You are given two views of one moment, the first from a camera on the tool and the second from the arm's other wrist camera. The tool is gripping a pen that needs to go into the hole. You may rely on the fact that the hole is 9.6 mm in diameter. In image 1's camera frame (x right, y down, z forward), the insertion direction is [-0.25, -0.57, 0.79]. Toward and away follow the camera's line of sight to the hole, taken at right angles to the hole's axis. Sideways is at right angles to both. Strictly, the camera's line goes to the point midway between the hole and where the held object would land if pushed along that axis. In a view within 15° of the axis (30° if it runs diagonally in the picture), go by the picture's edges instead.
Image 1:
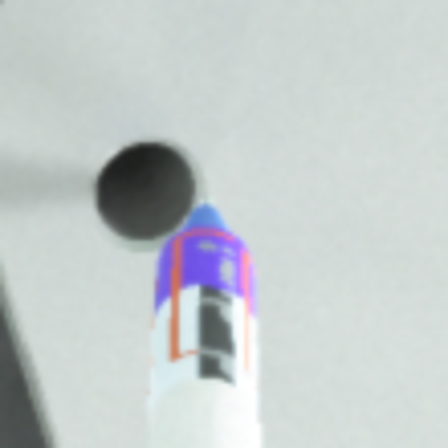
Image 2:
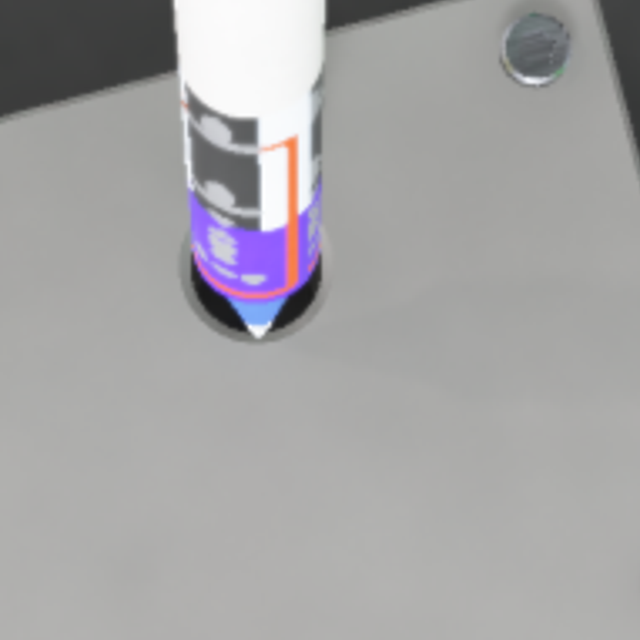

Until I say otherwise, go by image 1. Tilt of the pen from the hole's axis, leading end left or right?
Right

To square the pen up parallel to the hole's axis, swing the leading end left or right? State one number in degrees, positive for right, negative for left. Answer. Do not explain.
-12
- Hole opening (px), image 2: (256, 265)
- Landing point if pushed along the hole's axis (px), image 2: (258, 335)
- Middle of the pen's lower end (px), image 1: (206, 199)
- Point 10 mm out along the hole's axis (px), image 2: (257, 243)
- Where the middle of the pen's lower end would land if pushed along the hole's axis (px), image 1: (199, 189)
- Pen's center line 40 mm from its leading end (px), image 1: (203, 400)
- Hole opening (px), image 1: (147, 195)
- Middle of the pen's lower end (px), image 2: (258, 330)
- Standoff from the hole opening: 2.5 mm
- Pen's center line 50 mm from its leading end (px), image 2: (249, 8)

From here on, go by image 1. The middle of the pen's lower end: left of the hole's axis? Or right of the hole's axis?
Right

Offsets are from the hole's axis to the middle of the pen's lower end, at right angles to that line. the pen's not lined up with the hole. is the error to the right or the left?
to the right
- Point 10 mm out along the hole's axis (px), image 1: (170, 236)

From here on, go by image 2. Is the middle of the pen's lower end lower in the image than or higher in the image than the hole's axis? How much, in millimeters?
Lower, 5.0 mm

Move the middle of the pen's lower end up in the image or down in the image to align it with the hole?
Up
